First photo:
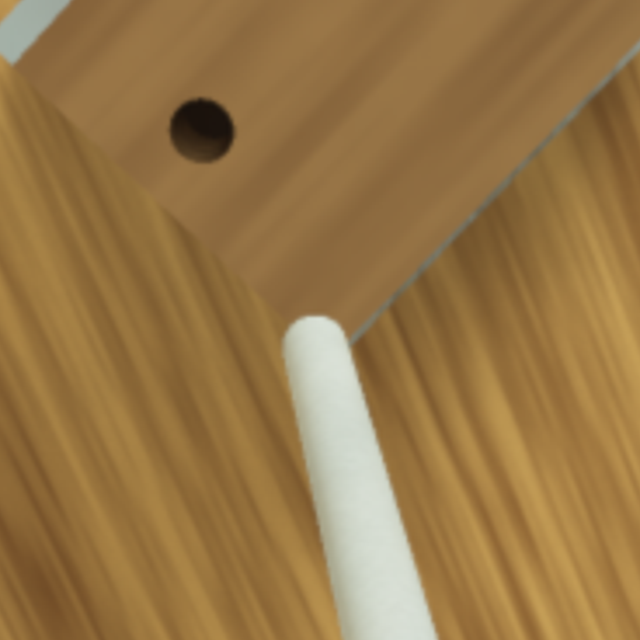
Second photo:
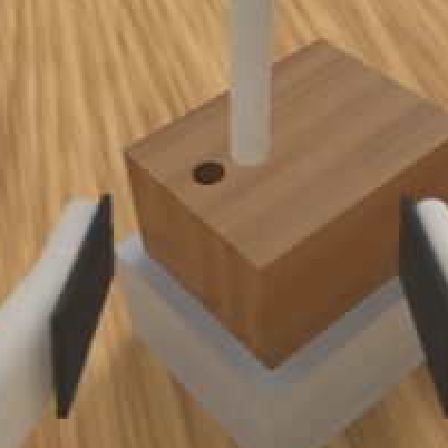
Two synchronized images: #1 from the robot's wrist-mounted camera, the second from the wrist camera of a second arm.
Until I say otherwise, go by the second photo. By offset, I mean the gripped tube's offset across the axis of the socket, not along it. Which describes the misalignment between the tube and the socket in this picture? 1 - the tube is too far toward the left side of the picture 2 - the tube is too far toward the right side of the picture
2

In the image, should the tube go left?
Yes

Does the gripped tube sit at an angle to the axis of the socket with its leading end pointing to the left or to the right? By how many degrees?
4° left

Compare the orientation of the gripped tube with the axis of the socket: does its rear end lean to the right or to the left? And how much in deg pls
4° right

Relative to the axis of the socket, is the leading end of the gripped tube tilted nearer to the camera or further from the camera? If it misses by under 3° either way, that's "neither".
further

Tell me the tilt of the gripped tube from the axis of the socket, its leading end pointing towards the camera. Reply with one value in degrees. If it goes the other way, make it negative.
-5

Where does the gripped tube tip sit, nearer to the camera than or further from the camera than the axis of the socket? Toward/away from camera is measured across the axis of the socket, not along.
nearer
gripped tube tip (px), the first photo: (314, 346)
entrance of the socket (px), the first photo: (202, 131)
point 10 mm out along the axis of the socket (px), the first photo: (195, 144)
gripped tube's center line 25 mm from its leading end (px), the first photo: (337, 434)
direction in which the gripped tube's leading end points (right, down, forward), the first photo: [-0.15, -0.38, 0.91]
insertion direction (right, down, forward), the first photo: [-0.06, -0.32, 0.95]
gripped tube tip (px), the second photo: (249, 152)
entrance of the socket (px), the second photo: (208, 173)
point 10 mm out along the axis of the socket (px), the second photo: (203, 133)
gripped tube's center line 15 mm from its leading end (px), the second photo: (250, 83)
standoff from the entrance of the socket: 21.2 mm
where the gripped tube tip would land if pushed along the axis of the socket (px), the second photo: (258, 242)
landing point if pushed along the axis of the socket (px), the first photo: (318, 300)
